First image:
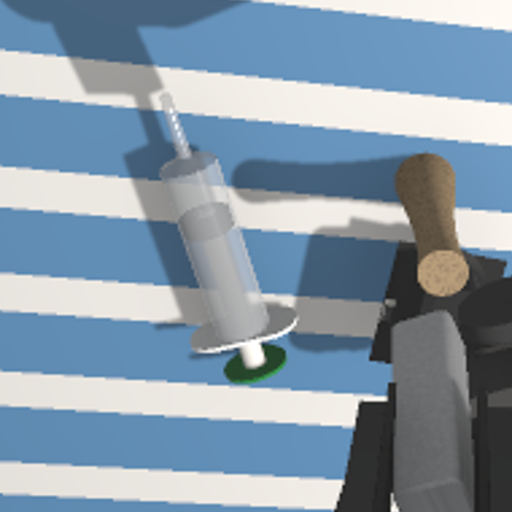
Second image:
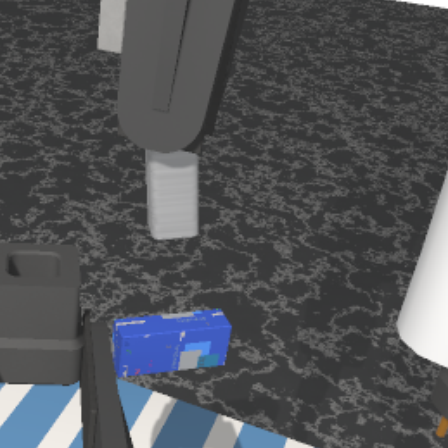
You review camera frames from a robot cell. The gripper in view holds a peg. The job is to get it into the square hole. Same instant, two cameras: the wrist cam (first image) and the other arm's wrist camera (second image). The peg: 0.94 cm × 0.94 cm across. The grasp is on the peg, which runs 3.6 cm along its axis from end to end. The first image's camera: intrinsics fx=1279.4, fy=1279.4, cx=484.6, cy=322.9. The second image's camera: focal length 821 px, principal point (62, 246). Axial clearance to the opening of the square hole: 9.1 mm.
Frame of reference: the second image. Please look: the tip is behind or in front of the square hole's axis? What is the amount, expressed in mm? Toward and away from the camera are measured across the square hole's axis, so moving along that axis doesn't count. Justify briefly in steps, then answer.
The second image: tip at (172, 230), square hole at (34, 263)
The first image: tip at (428, 337), square hole at (484, 444)
Let g be the gap along the axis, d the offset away from the second image's camera, and s the offset to the right in the second image
s ≈ 27.9 mm
In the second image it looks 8.2 mm out along the axis: 0.88 g + 0.47 d - 0.04 s = 8.2
In the first image it looks -7.8 mm across the axis (right is positive): -0.98 d - 0.17 s = -7.8
Solving: g = 8.9 mm, d = 3.1 mm
So: behind, 3.1 mm
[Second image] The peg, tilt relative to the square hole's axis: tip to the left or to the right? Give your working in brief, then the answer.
Tip at (172, 230)
10 mm back along its center line: (171, 185)
If it were straight, that would be at (178, 185)
The difference has a component of 7.0 px to the left
At about 5.04 px/mm, that's 7.0 / 5.04 = 1.4 mm
Its tail end leans asin(1.4 / 10) = 8° that way, so its tip points to the right
So: right
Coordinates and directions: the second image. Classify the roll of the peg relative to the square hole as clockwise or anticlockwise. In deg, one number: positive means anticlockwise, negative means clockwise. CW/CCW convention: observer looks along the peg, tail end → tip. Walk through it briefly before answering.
Across its tip, its midline runs from (152, 231) to (193, 228)
Matched to the square hole, that would run from (152, 231) to (193, 228)
So it's rolled about 0°
So: 0
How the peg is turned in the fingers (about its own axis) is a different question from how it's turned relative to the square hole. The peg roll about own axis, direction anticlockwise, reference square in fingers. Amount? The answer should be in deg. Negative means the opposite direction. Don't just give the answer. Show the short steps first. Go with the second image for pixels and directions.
Across its tip, its midline runs from (152, 231) to (193, 228)
Square in the fingers, that would run from (153, 228) to (193, 231)
So it's rolled about 21° anticlockwise
So: 21
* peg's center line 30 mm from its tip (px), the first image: (435, 477)
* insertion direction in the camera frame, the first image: [-0.03, -0.51, 0.86]
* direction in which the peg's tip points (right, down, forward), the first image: [-0.06, -0.62, 0.79]
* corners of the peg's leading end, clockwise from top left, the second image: (150, 223), (189, 219), (196, 237), (155, 240)
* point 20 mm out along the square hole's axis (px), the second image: (38, 174)
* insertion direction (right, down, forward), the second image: [-0.06, 0.89, 0.45]
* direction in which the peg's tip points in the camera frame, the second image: [0.08, 0.89, 0.45]
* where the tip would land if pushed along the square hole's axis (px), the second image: (167, 268)
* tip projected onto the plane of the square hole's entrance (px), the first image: (429, 308)
